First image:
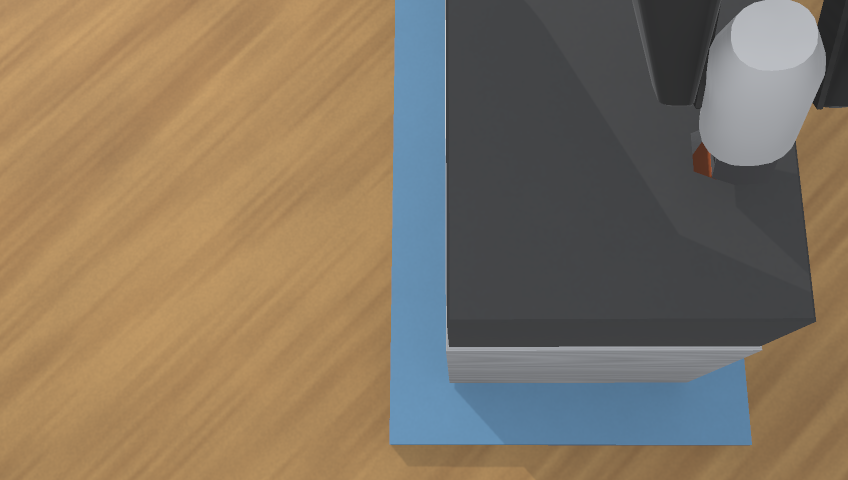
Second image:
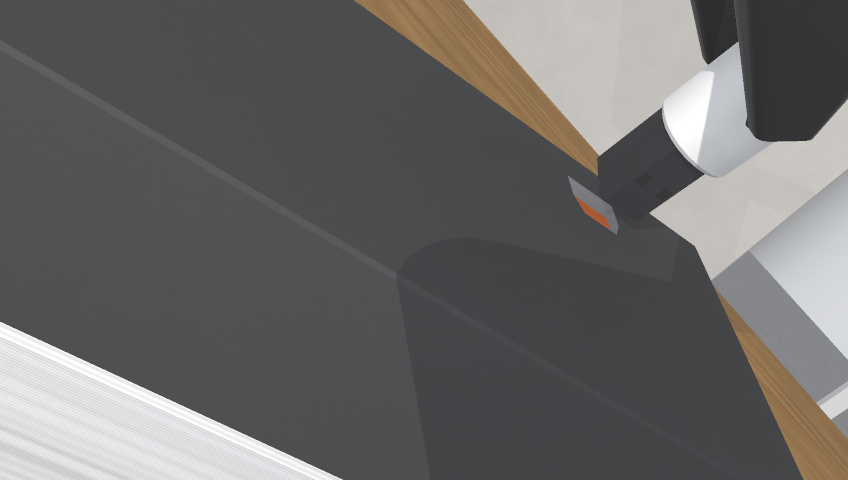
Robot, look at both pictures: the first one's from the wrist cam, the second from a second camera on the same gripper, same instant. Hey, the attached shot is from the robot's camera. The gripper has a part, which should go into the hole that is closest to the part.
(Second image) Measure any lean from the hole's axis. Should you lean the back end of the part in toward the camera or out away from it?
away
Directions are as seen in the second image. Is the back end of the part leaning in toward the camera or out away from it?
toward
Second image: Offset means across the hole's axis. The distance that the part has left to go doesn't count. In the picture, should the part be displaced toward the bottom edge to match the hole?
No
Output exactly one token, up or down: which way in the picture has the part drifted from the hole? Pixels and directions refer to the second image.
down
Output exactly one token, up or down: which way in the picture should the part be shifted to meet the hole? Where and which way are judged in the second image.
up
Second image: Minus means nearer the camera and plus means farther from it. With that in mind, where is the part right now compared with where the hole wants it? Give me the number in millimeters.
+2.4 mm
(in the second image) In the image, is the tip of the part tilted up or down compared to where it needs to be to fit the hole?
up
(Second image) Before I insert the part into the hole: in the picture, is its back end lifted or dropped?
Dropped
